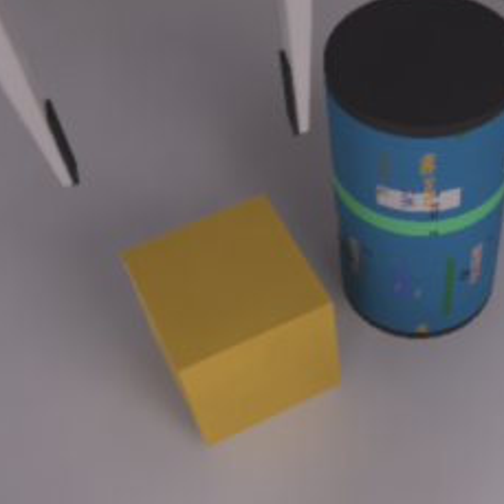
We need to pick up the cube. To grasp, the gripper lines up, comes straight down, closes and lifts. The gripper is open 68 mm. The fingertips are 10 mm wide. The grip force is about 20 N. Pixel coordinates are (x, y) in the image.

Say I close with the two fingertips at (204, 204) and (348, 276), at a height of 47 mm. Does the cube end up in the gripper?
No
